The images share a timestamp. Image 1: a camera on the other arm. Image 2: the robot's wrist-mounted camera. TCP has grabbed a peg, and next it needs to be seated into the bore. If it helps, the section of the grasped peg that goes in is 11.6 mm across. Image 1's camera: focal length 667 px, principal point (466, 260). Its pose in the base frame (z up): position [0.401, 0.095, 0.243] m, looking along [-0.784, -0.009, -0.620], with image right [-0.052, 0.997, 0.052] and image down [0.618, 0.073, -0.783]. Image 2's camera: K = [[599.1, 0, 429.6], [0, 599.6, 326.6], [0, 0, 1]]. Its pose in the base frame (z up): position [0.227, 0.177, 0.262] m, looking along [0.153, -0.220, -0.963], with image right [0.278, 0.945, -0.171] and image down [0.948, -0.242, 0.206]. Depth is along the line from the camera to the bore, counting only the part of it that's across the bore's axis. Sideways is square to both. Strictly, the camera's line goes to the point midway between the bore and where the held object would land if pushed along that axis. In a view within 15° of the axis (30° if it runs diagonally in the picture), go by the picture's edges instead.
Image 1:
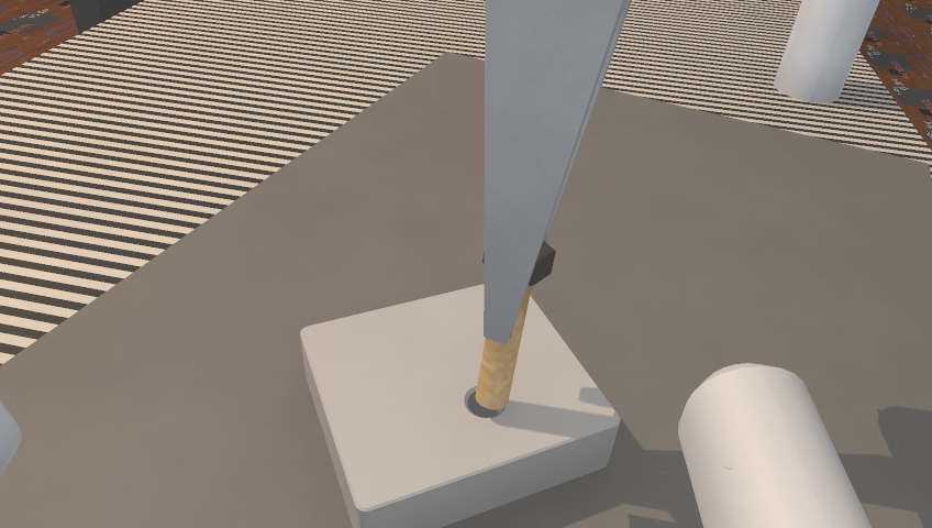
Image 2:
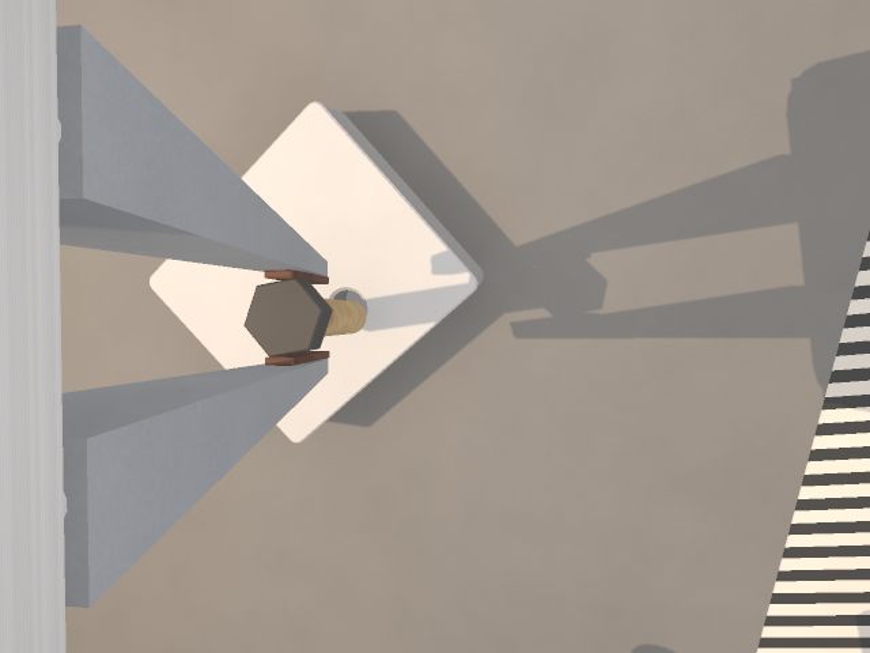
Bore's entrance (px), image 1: (485, 401)
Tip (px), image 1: (491, 398)
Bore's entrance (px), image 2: (347, 308)
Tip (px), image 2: (350, 317)
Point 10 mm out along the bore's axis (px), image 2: (338, 313)
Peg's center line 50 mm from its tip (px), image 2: (297, 317)
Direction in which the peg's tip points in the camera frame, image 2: [0.15, -0.02, 0.99]
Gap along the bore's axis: 5.2 mm
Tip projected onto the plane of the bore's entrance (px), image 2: (354, 314)
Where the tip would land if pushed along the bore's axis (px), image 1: (490, 408)
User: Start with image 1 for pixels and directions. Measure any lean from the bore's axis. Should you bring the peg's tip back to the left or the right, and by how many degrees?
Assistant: The right, 3°
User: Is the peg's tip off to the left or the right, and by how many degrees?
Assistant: The left, 3°
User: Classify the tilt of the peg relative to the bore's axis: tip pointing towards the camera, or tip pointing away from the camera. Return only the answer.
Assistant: Towards
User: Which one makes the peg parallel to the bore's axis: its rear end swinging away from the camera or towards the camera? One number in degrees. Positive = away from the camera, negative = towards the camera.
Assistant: -10
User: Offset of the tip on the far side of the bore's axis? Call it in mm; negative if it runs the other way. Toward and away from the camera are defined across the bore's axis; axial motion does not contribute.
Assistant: -2.8
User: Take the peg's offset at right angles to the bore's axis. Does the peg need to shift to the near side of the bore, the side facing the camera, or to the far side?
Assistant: far
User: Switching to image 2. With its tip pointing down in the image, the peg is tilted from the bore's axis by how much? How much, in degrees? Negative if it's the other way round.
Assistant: 9
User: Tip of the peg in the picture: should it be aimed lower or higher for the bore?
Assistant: higher
